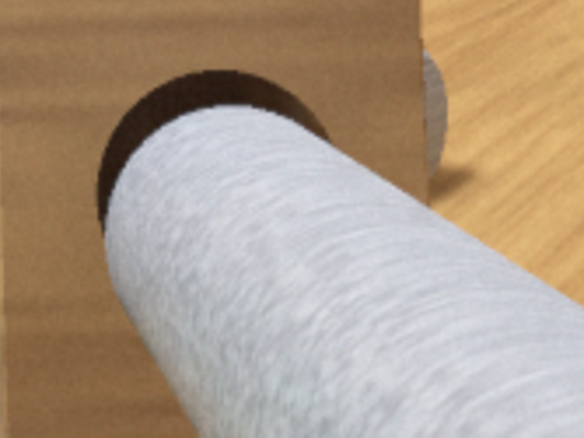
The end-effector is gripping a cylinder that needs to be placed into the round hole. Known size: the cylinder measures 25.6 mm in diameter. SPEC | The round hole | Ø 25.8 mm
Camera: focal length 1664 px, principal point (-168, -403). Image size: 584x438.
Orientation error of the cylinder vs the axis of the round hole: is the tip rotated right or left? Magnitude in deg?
1° right
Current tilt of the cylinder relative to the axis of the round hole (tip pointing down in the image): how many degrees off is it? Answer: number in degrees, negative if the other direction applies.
6
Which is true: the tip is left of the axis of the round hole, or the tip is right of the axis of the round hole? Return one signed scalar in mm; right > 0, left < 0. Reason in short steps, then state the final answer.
Tip at (231, 237), round hole at (219, 194)
Gap along the axis ≈ 8.7 mm
Pushed straight in, it lands at (210, 208)
Its miss has a component of 9.3 px left
Scale that way ≈ 9.59 px/mm
Offset = 9.3 / 9.59 = 1.0 mm
=> -1.0
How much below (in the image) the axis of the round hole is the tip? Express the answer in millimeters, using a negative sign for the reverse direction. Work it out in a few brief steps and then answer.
Tip at (231, 237), round hole at (219, 194)
Gap along the axis ≈ 8.7 mm
Pushed straight in, it lands at (210, 208)
Its miss has a component of 13.2 px down in the image
Scale that way ≈ 9.76 px/mm
Offset = 13.2 / 9.76 = 1.4 mm
=> 1.4
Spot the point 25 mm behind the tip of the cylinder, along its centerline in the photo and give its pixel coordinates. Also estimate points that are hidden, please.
(300, 308)
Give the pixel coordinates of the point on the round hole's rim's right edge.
(343, 194)
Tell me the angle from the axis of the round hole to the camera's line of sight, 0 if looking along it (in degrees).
22
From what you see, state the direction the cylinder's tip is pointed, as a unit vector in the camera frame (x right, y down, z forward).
[0.01, 0.14, 0.99]
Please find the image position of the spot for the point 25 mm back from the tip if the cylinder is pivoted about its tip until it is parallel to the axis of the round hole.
(306, 340)
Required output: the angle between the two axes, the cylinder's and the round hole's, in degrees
6
